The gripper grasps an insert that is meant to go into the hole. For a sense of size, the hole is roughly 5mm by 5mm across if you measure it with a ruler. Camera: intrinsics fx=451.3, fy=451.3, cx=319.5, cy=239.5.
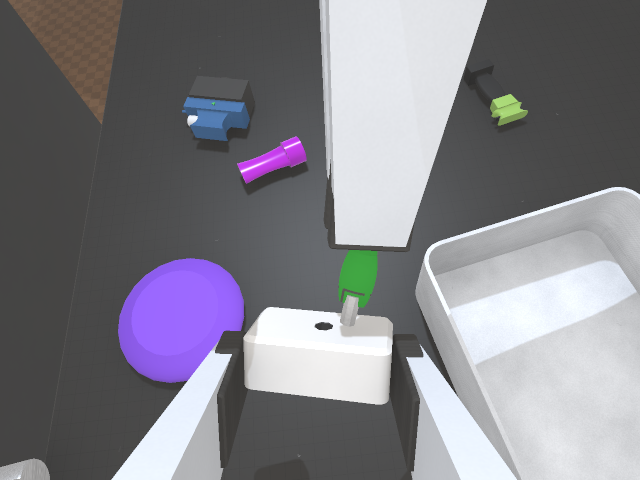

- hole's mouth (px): [323, 326]
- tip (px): [347, 322]
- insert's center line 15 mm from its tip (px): [358, 276]
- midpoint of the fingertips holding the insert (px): [363, 235]
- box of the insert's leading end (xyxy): [339, 318, 354, 326]
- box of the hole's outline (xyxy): [315, 322, 332, 330]
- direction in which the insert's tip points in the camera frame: [-0.18, 0.93, 0.32]
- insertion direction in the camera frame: [-0.02, 0.97, 0.26]
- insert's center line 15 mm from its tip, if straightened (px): [349, 274]
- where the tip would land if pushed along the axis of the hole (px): [346, 331]
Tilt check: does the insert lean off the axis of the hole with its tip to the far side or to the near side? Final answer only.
far side
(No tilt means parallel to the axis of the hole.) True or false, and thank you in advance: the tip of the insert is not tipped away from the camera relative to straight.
False
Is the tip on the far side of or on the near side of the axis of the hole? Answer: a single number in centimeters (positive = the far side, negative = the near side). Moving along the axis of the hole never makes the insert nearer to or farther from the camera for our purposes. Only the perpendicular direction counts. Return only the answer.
-0.3
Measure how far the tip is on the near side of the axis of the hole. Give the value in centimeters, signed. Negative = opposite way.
0.3
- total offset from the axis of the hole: 0.7 cm
